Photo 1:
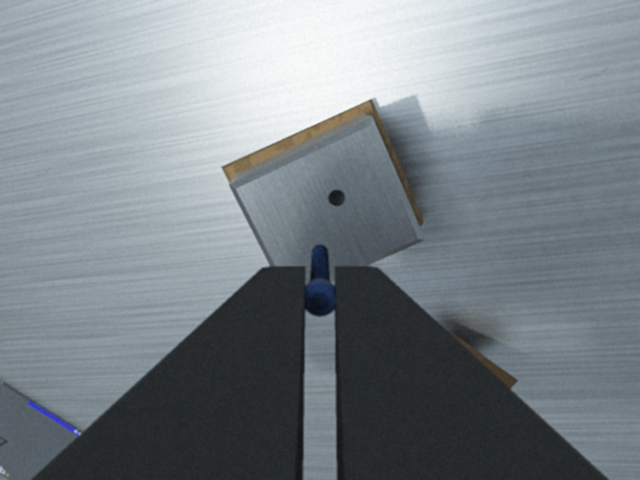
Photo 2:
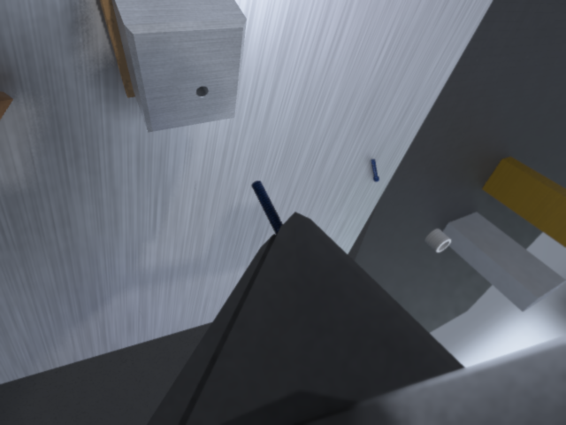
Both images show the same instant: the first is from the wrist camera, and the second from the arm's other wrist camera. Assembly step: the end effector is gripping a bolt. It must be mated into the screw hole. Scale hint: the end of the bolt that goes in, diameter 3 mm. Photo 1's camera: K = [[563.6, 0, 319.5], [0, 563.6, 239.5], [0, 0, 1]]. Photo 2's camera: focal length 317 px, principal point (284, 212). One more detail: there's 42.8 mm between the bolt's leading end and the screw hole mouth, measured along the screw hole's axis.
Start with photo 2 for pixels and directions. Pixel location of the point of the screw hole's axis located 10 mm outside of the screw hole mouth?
(212, 112)

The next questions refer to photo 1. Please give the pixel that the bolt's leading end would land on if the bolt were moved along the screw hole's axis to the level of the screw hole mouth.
(316, 203)

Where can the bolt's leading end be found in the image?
(319, 252)

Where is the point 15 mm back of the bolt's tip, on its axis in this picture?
(319, 280)

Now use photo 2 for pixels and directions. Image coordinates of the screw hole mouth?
(202, 91)

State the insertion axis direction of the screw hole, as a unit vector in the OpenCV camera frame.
[-0.42, -0.82, 0.38]

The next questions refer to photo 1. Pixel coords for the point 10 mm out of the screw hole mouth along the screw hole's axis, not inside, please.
(339, 206)

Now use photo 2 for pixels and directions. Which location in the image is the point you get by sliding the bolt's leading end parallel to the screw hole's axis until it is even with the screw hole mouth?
(204, 78)

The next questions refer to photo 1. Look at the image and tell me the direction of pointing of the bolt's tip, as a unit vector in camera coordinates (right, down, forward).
[0.00, -0.25, 0.97]

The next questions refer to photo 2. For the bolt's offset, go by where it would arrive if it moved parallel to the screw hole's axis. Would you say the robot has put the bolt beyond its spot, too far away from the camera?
No

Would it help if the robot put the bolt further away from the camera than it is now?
Yes

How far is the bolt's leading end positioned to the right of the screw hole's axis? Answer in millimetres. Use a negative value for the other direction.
+2.6

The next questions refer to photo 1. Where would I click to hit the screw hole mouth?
(336, 198)

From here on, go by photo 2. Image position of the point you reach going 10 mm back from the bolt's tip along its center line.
(271, 213)

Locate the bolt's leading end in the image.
(256, 183)

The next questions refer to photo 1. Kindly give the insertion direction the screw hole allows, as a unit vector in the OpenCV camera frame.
[-0.02, -0.25, 0.97]
